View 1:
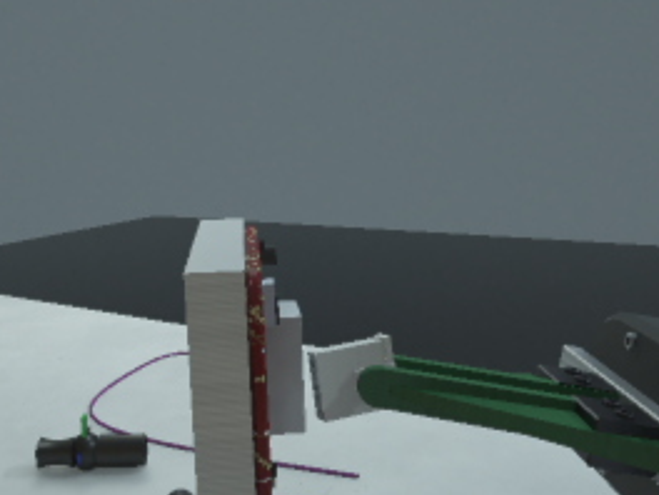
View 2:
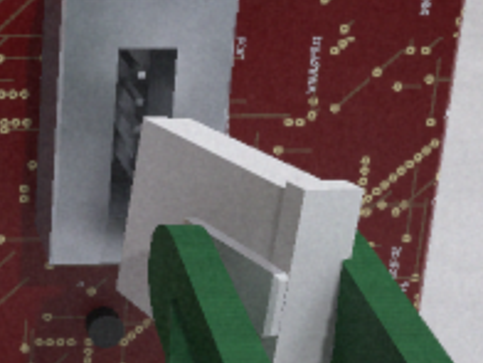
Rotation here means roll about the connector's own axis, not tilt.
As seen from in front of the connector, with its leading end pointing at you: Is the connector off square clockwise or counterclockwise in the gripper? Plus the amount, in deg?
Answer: counterclockwise, 6.8 degrees

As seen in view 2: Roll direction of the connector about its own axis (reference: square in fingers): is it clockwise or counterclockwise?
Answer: clockwise

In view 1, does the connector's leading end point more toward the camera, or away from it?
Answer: toward
